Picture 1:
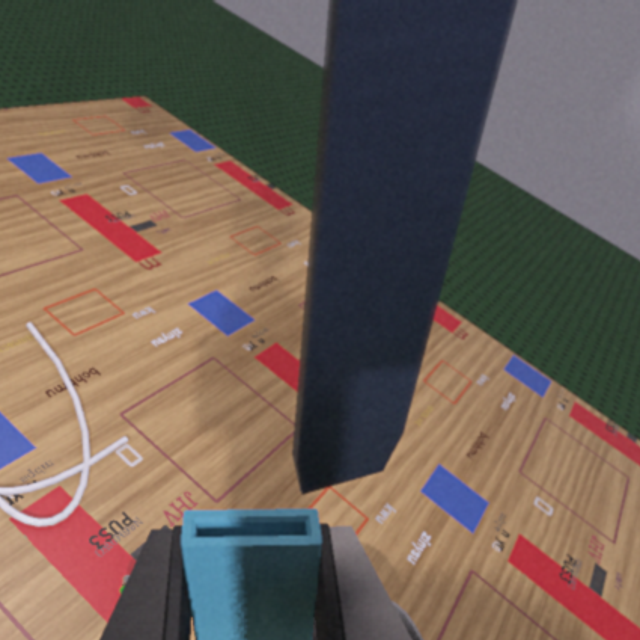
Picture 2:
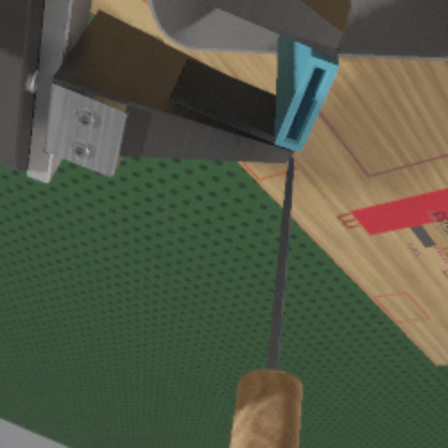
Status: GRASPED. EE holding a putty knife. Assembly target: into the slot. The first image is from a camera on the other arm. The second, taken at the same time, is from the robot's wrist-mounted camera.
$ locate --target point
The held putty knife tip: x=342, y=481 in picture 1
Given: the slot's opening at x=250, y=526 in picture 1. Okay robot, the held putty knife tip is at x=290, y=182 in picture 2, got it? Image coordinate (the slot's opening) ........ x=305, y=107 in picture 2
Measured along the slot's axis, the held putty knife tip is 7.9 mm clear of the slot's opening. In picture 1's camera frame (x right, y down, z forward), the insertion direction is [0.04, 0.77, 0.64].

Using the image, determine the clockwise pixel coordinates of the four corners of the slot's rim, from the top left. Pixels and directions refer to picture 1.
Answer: x=195, y=520, x=306, y=518, x=307, y=533, x=194, y=534

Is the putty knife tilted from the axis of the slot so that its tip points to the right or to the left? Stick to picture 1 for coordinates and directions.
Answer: Left

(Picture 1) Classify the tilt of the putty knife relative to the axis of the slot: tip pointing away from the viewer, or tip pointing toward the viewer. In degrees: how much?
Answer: Away, 3°

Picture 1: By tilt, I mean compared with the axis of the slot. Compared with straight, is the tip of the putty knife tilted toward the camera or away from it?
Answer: The tip is tilted 3° away from the camera.

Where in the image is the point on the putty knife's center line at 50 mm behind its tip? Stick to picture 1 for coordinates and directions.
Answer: x=405, y=122

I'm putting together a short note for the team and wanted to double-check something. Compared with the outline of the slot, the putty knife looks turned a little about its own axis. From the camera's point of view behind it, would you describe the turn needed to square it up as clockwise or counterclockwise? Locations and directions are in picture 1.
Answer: Clockwise

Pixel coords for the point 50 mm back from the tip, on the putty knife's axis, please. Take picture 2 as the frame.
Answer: x=274, y=348

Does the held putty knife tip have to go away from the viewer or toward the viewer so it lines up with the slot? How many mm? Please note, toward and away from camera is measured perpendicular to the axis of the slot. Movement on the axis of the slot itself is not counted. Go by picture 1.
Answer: Toward, 3 mm

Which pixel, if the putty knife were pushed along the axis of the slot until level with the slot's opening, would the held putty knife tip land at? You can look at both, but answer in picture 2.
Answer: x=290, y=161

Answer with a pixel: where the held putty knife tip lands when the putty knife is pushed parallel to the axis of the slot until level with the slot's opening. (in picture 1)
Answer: x=337, y=515

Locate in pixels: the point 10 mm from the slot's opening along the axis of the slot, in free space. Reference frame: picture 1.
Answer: x=249, y=482

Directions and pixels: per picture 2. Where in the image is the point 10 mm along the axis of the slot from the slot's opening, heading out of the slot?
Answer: x=306, y=133

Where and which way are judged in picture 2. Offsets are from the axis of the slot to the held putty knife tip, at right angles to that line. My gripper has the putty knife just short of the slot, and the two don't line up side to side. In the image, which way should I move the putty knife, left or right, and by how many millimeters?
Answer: Right, 3 mm

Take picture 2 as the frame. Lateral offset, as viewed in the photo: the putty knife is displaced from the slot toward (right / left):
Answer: Left
